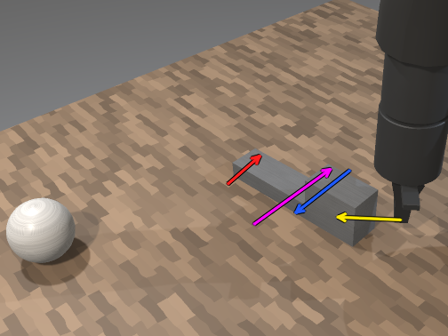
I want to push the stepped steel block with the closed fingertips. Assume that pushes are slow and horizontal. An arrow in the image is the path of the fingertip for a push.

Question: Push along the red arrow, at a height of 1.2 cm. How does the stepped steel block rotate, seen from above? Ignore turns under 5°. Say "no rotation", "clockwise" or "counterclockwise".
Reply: clockwise
